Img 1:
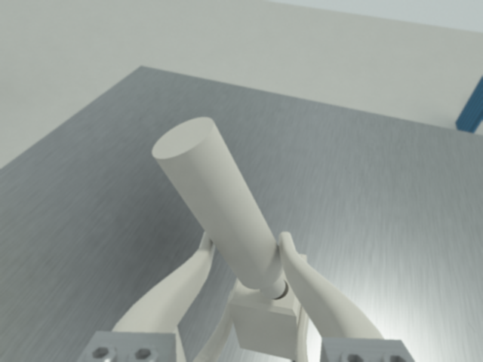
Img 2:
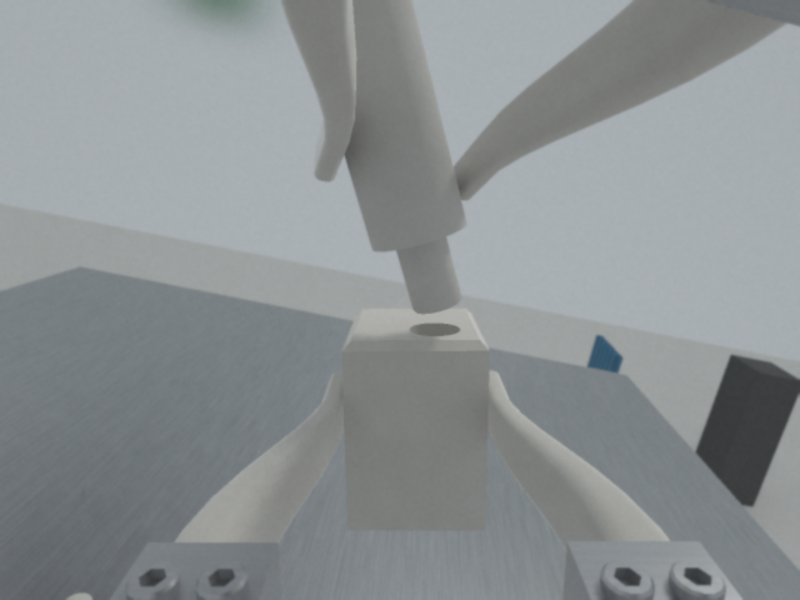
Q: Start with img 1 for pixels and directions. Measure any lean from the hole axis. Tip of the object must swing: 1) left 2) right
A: 1
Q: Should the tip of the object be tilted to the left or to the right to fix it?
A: The tip should be tilted to the left.
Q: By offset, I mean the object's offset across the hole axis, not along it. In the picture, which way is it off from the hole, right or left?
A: left
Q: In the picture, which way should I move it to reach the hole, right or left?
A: right
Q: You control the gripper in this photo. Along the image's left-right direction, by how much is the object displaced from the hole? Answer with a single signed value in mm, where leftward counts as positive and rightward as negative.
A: +1 mm
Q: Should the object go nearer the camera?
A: No
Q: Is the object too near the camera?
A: Yes
